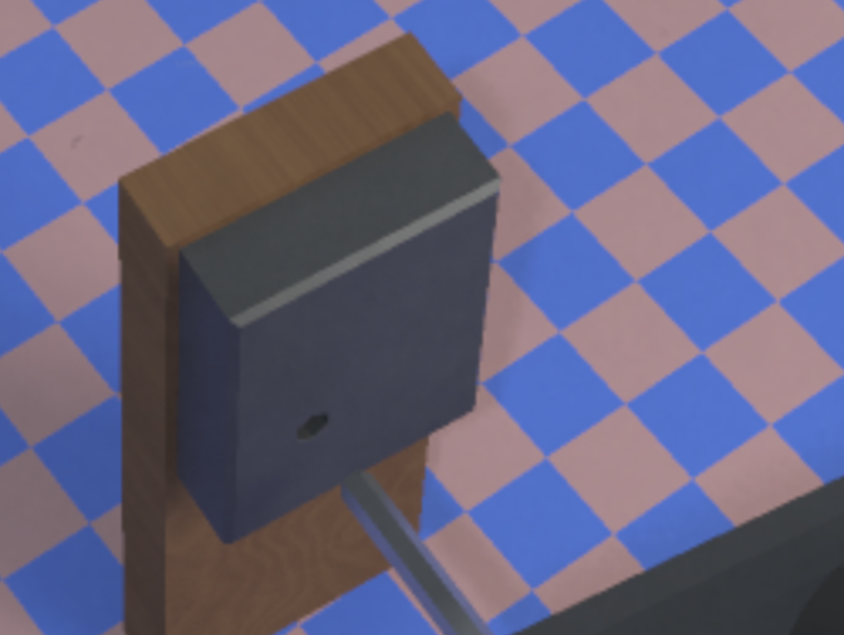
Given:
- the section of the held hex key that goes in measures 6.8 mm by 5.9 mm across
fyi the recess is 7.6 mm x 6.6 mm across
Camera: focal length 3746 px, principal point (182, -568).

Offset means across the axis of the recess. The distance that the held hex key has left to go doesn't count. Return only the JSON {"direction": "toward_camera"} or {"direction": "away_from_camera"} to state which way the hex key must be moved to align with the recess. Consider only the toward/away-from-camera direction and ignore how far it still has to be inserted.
{"direction": "toward_camera"}
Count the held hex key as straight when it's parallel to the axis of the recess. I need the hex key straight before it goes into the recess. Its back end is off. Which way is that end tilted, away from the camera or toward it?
Toward the camera.
